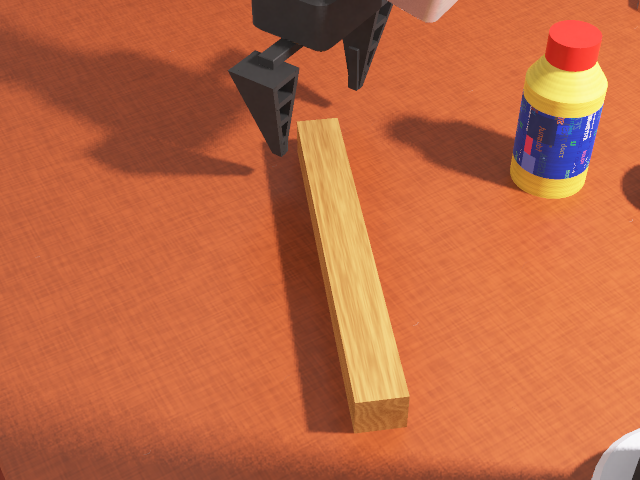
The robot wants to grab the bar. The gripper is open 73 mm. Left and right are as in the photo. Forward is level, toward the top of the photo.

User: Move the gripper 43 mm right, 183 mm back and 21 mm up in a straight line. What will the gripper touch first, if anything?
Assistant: Nothing
